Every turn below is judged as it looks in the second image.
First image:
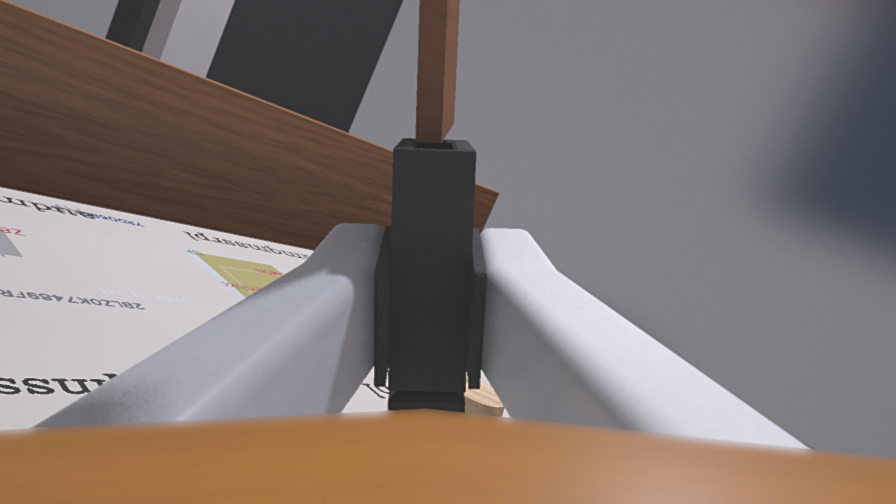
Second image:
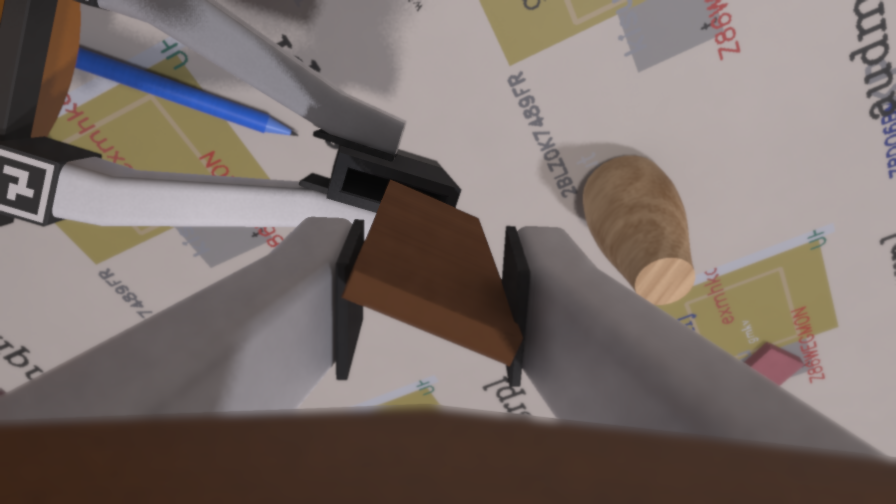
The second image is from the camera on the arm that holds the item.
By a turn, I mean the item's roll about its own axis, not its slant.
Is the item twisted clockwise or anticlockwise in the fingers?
clockwise
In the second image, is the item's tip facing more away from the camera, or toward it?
away
